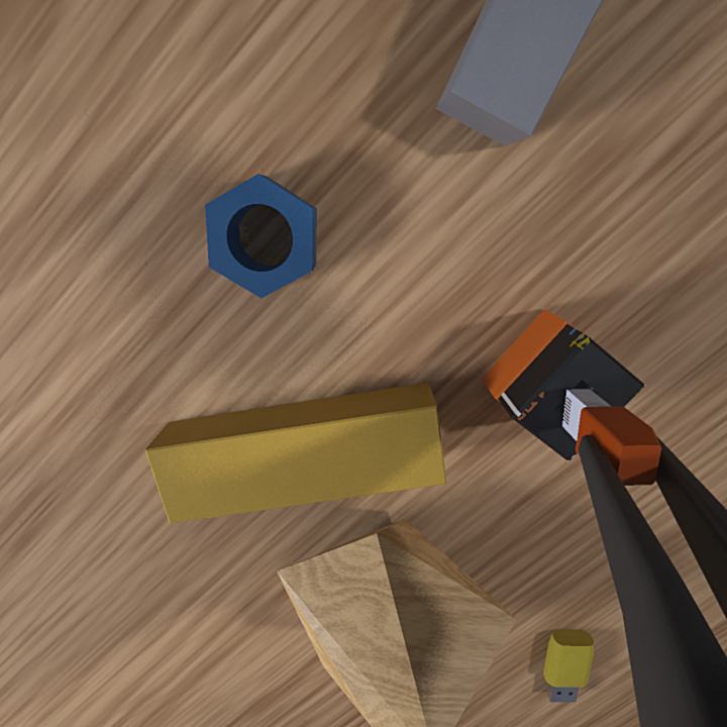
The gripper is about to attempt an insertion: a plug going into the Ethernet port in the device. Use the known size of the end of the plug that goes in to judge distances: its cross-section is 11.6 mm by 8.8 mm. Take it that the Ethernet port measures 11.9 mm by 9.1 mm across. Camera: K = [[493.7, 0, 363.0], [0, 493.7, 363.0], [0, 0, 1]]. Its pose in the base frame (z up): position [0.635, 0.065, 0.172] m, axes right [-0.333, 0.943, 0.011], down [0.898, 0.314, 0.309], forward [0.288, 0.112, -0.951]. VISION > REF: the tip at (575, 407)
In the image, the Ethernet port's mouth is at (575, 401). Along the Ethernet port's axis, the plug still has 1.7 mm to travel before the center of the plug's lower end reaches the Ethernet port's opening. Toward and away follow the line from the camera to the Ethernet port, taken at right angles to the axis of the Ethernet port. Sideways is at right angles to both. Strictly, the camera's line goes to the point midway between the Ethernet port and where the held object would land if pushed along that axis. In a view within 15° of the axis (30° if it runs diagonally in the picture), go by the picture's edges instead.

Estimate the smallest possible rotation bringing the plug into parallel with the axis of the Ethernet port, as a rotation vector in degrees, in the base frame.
[0, 0, 0]

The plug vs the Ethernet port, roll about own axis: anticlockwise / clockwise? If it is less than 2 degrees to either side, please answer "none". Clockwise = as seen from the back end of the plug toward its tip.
Anticlockwise

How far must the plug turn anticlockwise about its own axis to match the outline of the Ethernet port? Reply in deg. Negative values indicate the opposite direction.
-39

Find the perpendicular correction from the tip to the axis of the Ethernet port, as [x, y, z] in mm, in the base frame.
[-1.5, 0.1, 0.0]

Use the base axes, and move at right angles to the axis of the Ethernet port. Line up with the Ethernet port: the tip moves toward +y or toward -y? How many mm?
0 mm

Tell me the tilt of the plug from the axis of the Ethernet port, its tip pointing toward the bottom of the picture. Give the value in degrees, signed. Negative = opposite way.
0
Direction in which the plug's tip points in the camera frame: [-0.01, -0.30, 0.95]
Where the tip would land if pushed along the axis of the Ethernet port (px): (573, 405)
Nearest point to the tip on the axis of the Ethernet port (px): (578, 403)
